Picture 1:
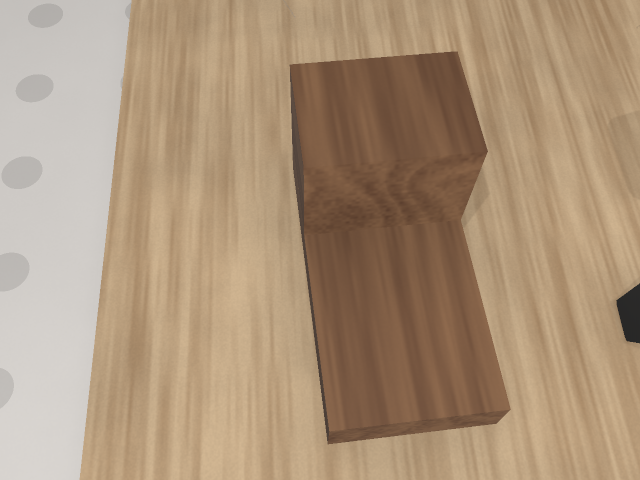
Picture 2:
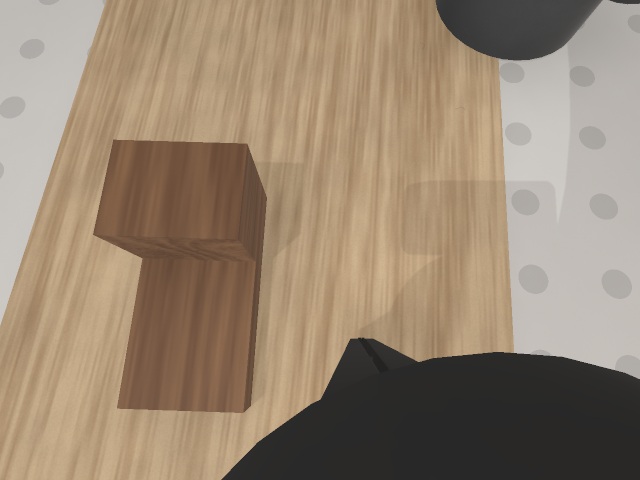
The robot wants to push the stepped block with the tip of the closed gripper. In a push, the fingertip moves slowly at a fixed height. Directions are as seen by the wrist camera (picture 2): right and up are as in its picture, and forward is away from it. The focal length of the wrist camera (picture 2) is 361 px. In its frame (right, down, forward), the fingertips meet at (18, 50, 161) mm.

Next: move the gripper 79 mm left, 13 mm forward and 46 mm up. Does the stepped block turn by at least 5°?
No

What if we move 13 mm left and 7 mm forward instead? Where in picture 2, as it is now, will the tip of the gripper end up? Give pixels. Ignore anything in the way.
(331, 347)
